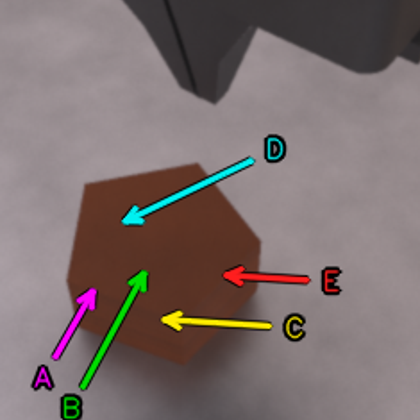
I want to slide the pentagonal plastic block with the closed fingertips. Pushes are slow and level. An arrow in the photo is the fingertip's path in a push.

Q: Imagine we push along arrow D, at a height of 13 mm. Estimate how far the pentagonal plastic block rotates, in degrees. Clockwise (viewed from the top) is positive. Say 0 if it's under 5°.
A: -37
